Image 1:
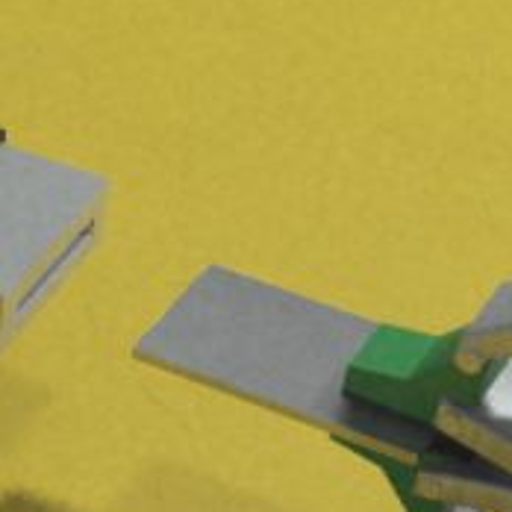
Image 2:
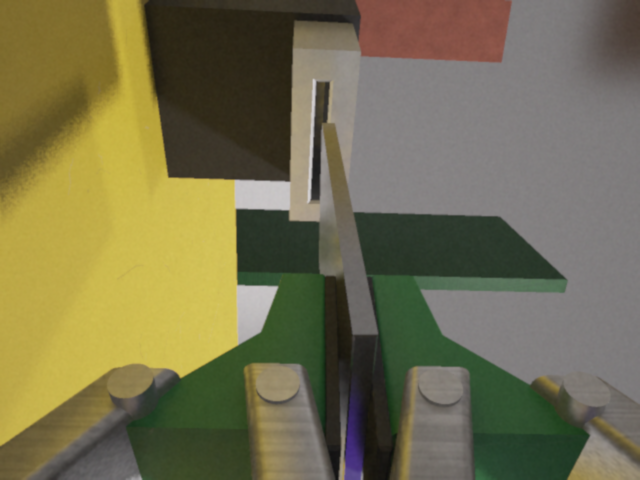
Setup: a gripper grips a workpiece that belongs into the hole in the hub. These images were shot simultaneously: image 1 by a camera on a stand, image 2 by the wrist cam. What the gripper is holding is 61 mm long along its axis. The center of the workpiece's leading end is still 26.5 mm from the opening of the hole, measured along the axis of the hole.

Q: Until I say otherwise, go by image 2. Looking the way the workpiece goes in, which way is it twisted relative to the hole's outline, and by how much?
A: Counterclockwise, 2°

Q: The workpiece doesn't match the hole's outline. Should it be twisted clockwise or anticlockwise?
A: clockwise

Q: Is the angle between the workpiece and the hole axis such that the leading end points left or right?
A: Left

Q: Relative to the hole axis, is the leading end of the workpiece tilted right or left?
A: Left

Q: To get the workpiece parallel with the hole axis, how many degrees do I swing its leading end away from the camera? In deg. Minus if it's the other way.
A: -3

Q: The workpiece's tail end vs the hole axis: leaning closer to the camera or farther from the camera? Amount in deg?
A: 3° closer

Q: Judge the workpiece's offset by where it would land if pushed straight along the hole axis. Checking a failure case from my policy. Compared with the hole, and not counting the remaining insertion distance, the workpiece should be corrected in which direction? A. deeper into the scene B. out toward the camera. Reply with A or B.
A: A

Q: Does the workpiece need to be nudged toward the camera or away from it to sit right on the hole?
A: Away from it
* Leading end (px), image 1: (170, 309)
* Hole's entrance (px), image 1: (55, 268)
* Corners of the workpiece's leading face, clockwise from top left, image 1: (209, 262), (208, 272), (130, 357), (132, 347)
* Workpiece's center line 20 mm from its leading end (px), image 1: (260, 342)
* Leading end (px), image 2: (326, 195)
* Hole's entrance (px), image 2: (319, 146)
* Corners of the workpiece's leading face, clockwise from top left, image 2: (321, 122), (334, 122), (329, 257), (318, 257)
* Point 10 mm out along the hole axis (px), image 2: (320, 164)
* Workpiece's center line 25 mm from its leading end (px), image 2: (334, 262)
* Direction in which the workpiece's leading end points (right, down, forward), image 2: [-0.05, -0.55, 0.83]
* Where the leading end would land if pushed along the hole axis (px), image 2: (322, 142)
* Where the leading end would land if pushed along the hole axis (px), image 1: (53, 268)
